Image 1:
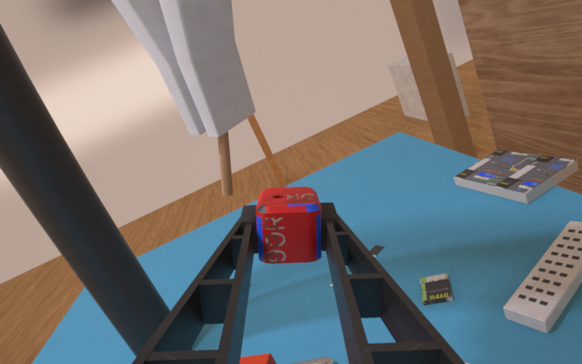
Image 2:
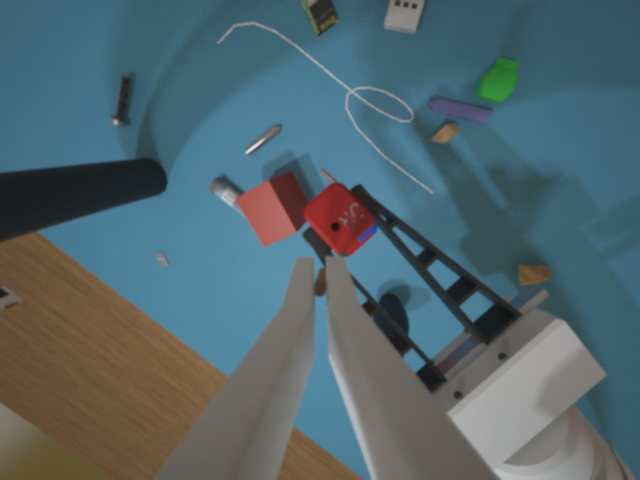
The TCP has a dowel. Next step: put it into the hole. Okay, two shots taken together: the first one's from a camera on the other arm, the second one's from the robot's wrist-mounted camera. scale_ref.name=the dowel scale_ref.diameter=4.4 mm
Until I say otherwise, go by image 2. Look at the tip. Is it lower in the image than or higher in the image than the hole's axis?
lower
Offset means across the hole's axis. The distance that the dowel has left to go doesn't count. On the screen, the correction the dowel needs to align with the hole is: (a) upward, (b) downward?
(a) upward
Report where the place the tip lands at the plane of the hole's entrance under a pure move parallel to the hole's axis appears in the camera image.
(322, 270)
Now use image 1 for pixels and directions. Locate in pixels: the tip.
(227, 194)
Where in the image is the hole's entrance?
(278, 196)
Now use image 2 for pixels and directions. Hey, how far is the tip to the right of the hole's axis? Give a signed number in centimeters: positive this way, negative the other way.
-0.66
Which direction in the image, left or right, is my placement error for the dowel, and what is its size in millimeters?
Left, 6.6 mm
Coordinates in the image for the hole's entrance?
(335, 226)
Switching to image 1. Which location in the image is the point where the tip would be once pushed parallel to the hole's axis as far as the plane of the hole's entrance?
(228, 206)
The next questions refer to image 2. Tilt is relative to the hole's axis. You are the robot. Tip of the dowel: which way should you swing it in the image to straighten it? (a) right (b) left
b
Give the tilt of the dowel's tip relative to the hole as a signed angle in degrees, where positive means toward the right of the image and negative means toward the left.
+2.3°
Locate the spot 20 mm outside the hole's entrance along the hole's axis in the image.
(338, 226)
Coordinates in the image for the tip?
(322, 271)
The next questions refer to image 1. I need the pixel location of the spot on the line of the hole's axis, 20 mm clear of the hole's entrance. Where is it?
(276, 152)
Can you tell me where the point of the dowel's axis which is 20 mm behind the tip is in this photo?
(223, 145)
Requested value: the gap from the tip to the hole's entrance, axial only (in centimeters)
0.51 cm
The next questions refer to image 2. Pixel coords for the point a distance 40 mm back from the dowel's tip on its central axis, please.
(319, 289)
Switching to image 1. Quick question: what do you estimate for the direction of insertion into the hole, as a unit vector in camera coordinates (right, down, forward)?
[0.03, 0.97, 0.24]
